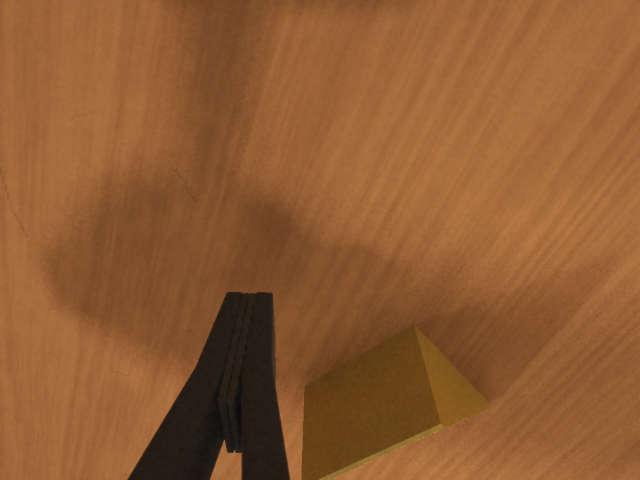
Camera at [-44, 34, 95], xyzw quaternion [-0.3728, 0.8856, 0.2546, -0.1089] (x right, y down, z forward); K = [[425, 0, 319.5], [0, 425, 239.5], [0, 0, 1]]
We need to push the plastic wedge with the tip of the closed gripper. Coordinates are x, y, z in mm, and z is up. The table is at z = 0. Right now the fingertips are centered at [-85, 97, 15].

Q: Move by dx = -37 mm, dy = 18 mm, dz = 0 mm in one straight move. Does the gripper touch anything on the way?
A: Yes

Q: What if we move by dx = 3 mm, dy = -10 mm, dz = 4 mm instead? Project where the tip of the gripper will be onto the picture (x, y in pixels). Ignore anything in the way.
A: [266, 299]
